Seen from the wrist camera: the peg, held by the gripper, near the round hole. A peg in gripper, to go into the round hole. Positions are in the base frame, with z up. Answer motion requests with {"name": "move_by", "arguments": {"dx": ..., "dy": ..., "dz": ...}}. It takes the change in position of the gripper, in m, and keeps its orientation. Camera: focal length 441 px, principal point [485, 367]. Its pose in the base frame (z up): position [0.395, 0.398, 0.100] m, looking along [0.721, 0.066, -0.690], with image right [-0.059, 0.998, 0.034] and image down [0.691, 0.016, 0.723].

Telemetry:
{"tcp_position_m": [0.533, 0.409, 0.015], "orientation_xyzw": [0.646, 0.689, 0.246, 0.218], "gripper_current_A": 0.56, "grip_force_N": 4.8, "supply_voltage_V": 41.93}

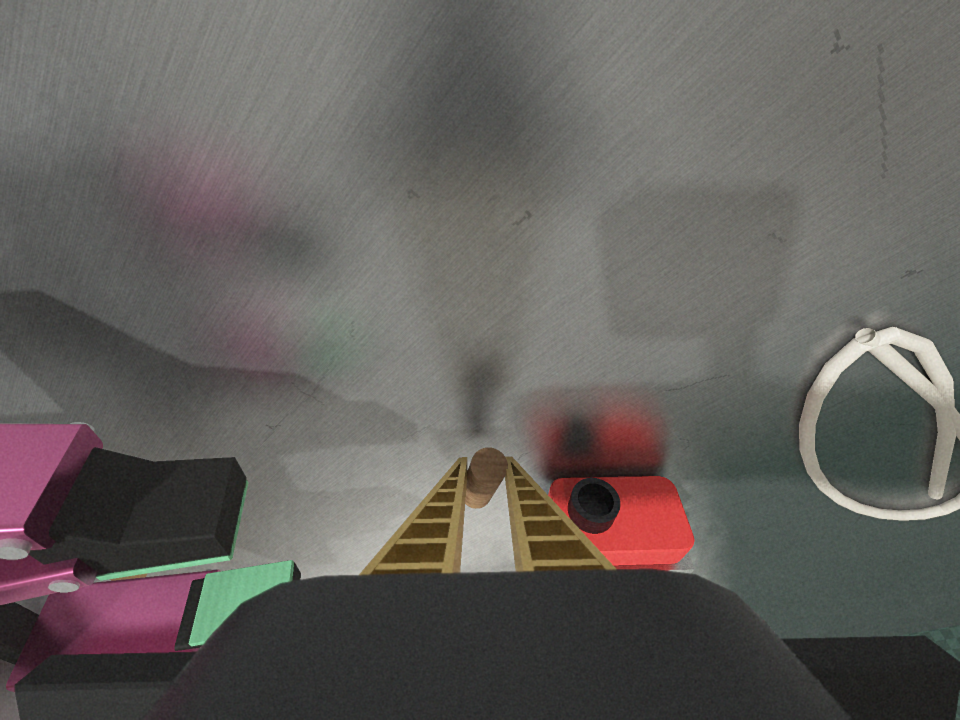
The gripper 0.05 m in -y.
{"name": "move_by", "arguments": {"dx": 0.000, "dy": -0.050, "dz": 0.000}}

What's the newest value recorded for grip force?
4.8 N

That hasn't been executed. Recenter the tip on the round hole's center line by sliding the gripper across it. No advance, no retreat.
{"name": "move_by", "arguments": {"dx": -0.002, "dy": 0.048, "dz": 0.002}}
